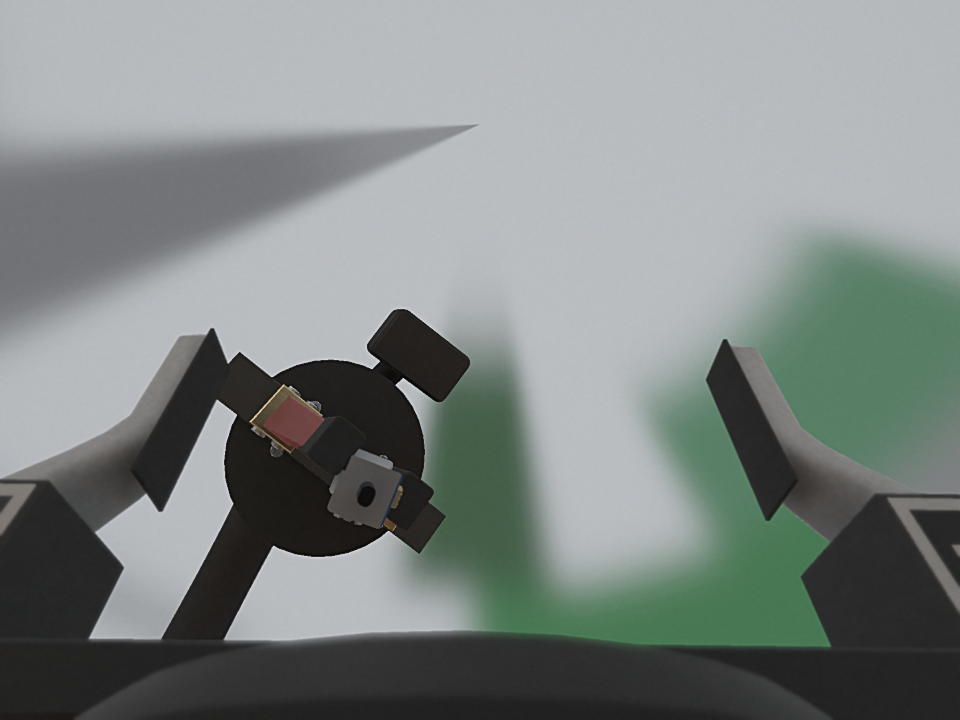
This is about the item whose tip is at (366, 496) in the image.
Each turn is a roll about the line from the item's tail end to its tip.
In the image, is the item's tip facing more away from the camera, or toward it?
toward

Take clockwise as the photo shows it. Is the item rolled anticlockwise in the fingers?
yes
